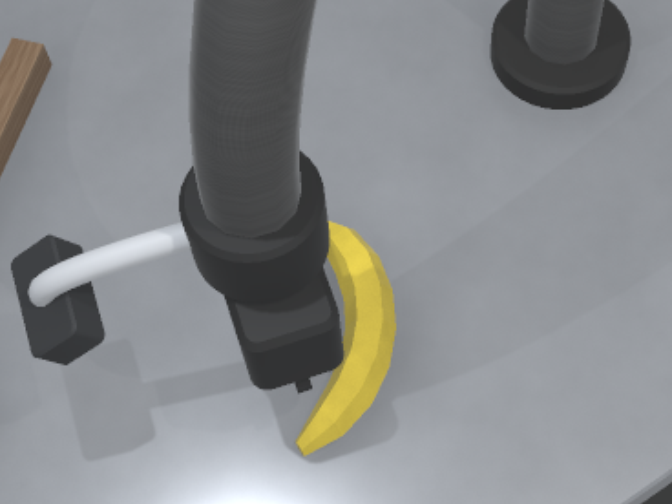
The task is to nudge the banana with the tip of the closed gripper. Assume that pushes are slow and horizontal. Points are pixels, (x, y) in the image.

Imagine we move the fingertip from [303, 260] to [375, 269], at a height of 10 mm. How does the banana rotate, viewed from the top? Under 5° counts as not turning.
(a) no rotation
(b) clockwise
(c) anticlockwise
b
